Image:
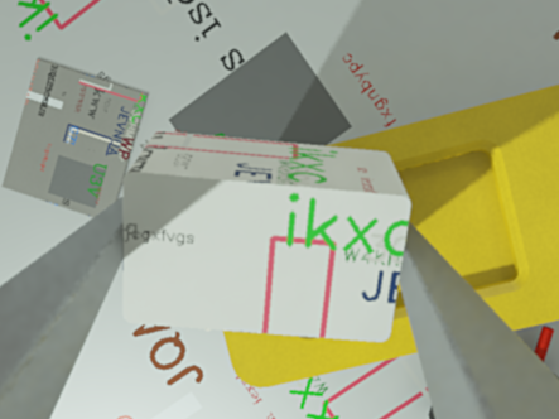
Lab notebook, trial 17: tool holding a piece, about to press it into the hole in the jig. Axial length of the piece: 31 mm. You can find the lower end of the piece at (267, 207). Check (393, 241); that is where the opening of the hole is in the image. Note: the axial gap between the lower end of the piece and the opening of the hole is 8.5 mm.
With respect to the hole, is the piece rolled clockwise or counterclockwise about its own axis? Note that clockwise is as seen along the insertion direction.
clockwise
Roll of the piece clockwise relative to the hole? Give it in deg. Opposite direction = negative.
20.6
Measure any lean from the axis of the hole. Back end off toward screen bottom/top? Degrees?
Toward screen bottom, 19.0°
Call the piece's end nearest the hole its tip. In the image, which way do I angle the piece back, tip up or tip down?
Tip down
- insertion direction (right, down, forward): [0.09, -0.09, 0.99]
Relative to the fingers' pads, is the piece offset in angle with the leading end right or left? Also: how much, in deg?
0.0°
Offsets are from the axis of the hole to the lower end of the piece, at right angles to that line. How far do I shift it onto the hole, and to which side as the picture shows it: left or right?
28 mm to the right
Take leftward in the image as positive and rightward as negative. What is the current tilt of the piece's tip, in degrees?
6.5°
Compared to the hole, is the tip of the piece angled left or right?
Left.
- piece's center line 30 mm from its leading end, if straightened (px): (243, 207)
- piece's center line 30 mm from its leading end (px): (263, 259)
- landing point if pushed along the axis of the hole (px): (273, 207)
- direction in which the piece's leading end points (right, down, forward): [-0.03, -0.40, 0.91]
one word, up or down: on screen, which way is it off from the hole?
up
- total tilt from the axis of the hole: 20.1°
